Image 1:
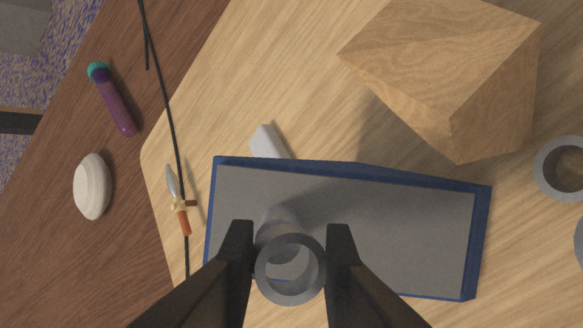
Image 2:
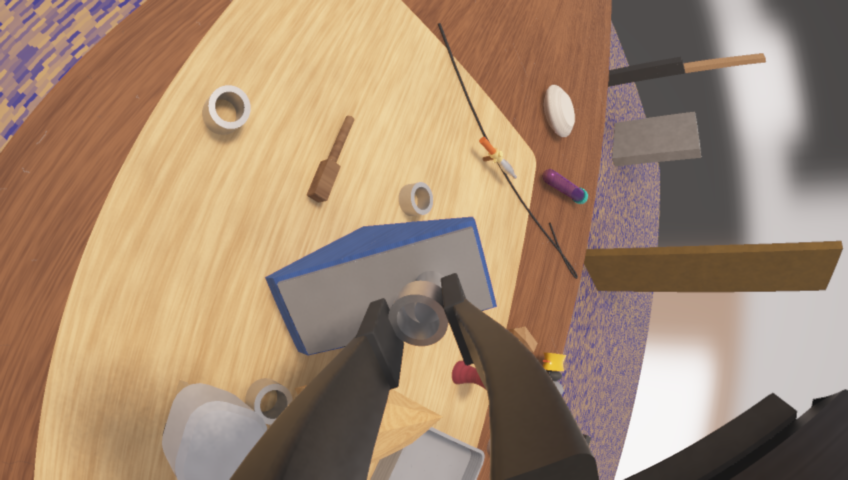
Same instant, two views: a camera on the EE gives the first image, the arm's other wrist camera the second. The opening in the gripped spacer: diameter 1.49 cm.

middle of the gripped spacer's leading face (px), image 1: [284, 257]
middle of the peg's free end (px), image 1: [278, 241]
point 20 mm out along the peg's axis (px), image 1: [275, 260]
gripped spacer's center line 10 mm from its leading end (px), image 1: [291, 268]
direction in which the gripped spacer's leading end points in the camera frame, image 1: [-0.20, -0.10, 0.98]
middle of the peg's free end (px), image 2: [432, 311]
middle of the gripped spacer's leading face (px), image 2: [423, 306]
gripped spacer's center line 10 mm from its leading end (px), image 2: [418, 319]
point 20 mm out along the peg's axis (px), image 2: [435, 337]
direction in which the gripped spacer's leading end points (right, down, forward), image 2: [0.17, -0.32, 0.93]
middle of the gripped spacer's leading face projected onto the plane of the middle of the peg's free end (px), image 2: [423, 303]
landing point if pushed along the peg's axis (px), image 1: [284, 255]
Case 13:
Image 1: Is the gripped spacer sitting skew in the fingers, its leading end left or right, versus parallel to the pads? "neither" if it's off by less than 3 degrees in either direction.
left
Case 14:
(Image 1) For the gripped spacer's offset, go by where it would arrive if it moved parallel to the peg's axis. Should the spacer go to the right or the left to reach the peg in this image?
The left
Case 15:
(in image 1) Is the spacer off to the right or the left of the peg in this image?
The right
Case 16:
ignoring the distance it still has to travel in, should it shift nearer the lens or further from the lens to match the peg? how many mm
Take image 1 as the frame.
nearer the lens, 4 mm
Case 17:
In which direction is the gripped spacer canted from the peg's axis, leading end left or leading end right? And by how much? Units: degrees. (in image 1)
left, 12 degrees
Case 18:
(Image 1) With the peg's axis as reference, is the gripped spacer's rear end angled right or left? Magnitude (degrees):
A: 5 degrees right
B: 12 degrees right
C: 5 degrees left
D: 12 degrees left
B
